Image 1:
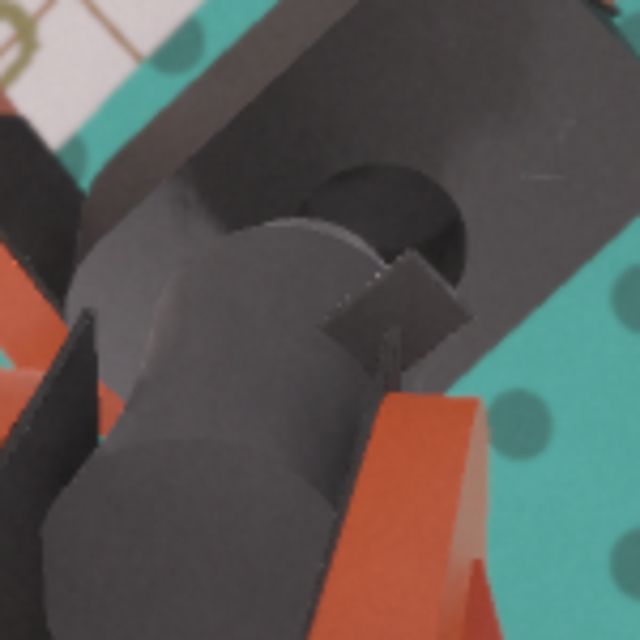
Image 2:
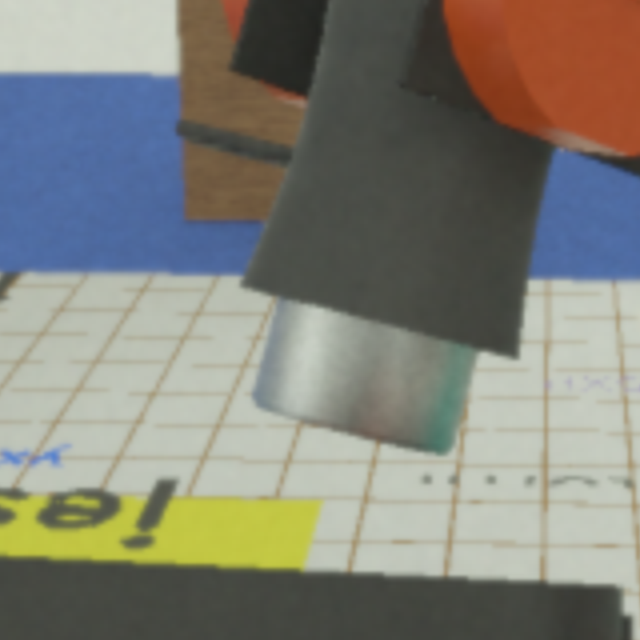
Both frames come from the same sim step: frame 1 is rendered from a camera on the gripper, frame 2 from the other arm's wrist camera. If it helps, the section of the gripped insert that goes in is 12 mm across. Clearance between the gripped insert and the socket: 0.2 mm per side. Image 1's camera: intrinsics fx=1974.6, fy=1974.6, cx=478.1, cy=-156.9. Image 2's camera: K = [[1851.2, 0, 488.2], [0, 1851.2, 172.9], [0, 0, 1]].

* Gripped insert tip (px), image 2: [350, 430]
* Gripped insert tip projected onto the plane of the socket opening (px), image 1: [301, 250]

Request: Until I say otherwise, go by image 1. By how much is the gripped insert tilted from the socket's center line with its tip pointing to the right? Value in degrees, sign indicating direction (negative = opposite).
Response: 14

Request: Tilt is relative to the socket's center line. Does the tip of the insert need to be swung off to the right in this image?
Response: No.
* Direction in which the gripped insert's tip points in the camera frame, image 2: [-0.25, 0.96, -0.10]

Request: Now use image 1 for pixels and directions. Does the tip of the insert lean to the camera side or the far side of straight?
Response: It leans to the camera side, by 2°.
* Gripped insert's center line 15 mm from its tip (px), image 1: [257, 432]
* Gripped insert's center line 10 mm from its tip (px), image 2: [395, 261]
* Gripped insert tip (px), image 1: [306, 300]
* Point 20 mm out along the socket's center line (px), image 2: [315, 234]
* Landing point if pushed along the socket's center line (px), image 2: [341, 572]
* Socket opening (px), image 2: [291, 570]

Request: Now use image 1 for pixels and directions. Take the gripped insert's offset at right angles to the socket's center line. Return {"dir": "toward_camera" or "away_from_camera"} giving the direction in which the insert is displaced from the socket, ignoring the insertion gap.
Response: {"dir": "toward_camera"}
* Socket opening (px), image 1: [376, 250]
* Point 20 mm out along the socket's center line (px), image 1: [405, 389]
